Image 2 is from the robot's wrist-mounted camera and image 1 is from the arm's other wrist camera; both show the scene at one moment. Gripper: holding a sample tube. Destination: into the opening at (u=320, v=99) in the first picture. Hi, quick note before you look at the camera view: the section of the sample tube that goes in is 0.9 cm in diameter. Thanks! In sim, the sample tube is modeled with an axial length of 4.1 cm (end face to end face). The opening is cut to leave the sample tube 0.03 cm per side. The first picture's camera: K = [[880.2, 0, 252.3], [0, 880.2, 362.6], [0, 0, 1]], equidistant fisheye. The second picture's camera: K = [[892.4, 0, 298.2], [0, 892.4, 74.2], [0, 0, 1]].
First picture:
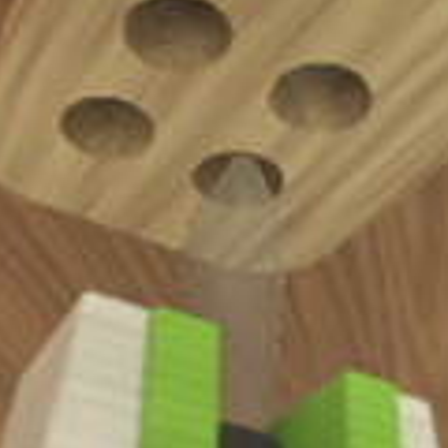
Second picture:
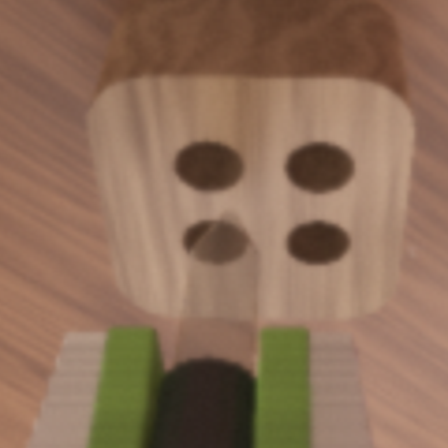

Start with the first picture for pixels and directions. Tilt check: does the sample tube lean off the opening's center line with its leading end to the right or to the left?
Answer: Right
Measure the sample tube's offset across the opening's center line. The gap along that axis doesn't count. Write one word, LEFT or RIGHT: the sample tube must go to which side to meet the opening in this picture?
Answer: RIGHT
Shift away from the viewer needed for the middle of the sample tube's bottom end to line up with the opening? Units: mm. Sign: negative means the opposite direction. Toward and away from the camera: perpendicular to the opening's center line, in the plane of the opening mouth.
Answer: -5.9
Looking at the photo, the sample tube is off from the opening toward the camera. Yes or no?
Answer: No
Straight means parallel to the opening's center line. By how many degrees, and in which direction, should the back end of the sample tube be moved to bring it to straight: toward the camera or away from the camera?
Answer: 4°, toward the camera
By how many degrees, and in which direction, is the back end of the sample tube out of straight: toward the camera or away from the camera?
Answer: 4°, away from the camera
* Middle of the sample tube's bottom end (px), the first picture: (244, 162)
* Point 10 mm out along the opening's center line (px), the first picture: (320, 184)
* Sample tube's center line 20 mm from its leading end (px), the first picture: (223, 356)
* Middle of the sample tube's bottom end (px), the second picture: (230, 216)
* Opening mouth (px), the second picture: (214, 242)
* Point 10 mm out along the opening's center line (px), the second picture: (208, 298)
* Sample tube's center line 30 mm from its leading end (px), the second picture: (209, 408)
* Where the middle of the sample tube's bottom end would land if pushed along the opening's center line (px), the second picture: (231, 200)
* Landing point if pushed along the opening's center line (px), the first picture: (246, 138)
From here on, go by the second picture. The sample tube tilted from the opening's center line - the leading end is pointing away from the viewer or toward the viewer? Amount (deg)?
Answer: Away, 4°
